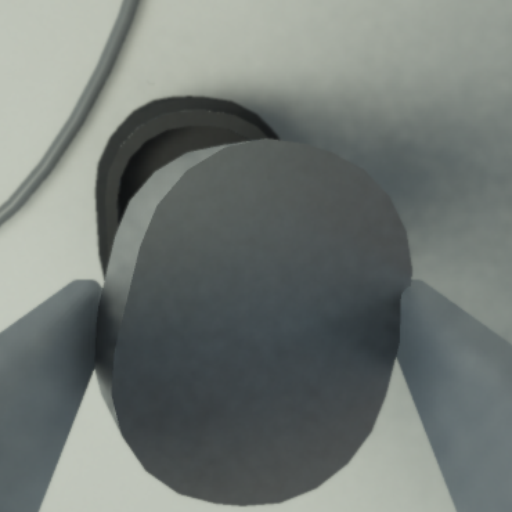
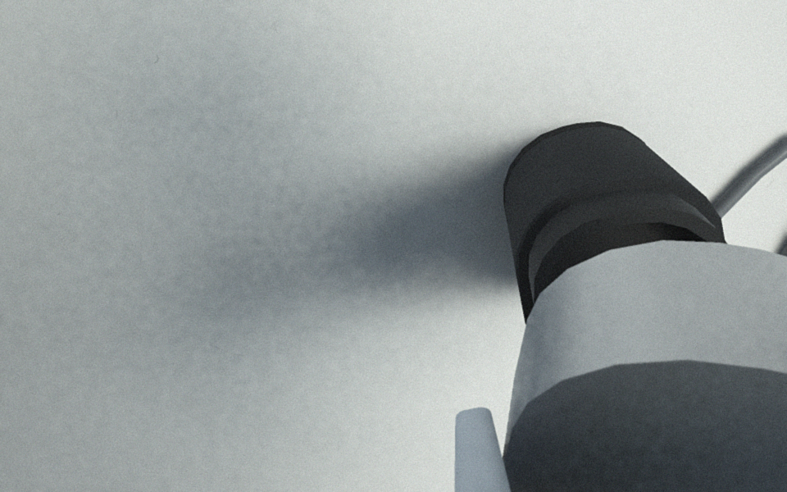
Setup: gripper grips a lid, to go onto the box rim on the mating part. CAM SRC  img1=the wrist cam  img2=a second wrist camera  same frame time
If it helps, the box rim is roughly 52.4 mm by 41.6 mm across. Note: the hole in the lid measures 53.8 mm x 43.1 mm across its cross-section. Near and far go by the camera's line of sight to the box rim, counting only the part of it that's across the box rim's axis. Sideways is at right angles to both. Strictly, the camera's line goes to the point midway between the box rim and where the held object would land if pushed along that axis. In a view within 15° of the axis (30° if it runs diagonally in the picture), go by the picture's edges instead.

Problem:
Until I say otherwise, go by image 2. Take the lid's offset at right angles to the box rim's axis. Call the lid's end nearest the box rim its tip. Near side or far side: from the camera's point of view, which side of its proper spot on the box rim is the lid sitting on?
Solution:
Near side
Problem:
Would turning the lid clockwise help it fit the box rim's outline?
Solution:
No.
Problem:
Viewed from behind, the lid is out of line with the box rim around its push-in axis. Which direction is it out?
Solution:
Clockwise
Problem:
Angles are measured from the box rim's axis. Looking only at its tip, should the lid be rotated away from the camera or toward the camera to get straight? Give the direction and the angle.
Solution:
Away from the camera, 3°
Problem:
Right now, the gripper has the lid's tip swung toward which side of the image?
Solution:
Right
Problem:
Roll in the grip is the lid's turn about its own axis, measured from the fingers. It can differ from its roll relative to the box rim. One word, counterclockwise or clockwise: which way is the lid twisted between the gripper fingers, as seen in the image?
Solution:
clockwise
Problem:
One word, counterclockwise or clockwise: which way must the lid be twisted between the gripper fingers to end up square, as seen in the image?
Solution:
counterclockwise
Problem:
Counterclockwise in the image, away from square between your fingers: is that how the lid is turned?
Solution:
No
